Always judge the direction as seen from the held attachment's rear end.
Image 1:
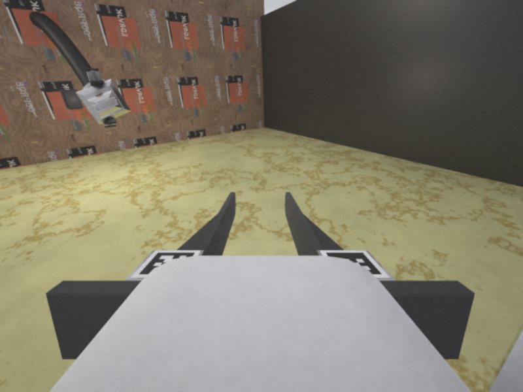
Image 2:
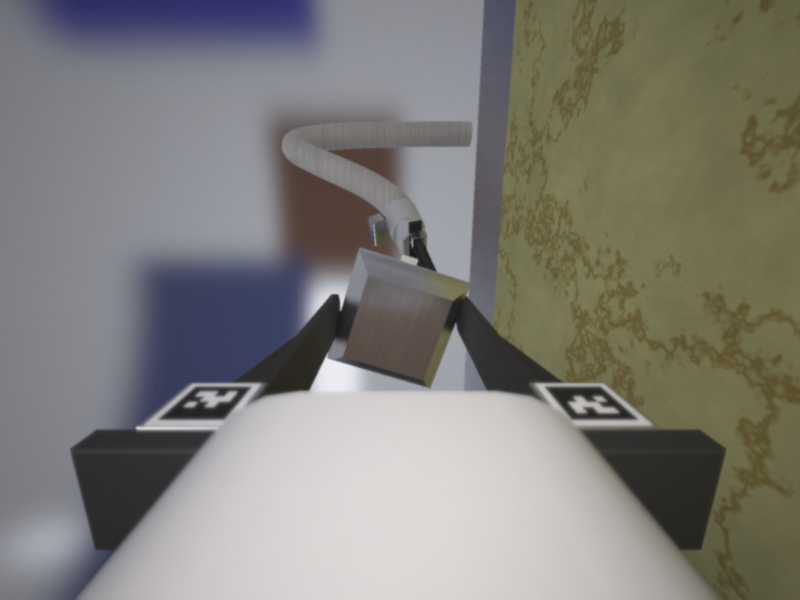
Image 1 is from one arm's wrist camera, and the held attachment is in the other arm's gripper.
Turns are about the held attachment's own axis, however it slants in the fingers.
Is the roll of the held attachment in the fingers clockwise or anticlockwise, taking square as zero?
Clockwise
